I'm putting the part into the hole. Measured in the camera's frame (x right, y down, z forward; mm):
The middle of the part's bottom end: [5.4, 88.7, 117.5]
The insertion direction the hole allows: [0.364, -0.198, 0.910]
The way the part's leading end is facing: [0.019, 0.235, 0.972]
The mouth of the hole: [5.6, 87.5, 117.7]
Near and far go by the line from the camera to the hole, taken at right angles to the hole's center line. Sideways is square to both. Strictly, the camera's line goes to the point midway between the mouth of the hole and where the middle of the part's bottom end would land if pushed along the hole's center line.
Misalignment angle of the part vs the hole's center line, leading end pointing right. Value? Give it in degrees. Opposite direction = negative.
-11

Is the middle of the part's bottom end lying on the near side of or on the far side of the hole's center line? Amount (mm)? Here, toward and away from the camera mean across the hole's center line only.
Far side, 1.1 mm

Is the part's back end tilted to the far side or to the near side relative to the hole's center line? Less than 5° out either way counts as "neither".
Near side
